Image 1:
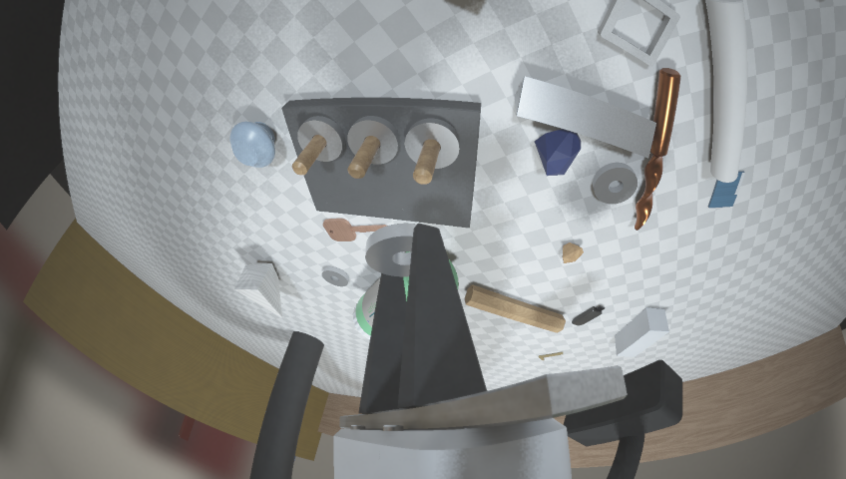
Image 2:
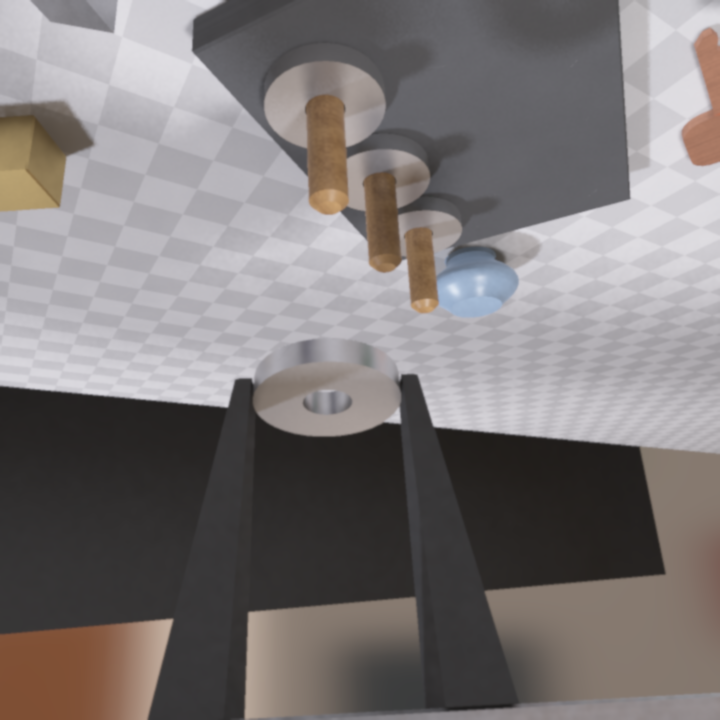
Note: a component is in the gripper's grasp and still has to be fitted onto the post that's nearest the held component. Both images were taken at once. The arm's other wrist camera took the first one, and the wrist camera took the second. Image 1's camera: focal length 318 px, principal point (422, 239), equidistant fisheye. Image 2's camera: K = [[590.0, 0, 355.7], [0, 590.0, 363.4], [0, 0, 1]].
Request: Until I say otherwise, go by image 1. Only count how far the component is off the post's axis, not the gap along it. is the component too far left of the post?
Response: no
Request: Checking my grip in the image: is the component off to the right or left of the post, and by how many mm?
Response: Right, 1.3 mm
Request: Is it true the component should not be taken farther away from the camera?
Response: No
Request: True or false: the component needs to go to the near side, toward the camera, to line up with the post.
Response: False
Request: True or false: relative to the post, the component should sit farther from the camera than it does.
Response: True
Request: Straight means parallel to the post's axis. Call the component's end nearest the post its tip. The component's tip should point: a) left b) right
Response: b
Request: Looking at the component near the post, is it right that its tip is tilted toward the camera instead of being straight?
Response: Yes
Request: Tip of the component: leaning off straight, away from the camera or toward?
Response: Toward
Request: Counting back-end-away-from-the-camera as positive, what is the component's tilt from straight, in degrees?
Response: 3 degrees
